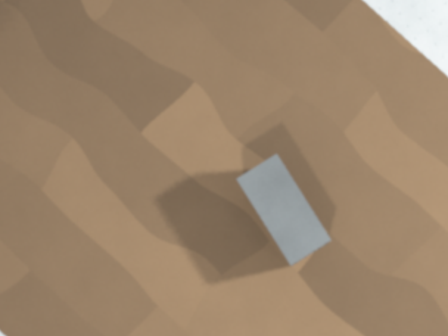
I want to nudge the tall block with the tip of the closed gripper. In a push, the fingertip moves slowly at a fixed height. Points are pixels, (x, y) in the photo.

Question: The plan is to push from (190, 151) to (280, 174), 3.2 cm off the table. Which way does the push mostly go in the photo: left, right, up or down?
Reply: right

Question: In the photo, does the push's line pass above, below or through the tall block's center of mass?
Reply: Above it

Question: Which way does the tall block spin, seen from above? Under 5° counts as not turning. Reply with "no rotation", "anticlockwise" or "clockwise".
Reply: clockwise
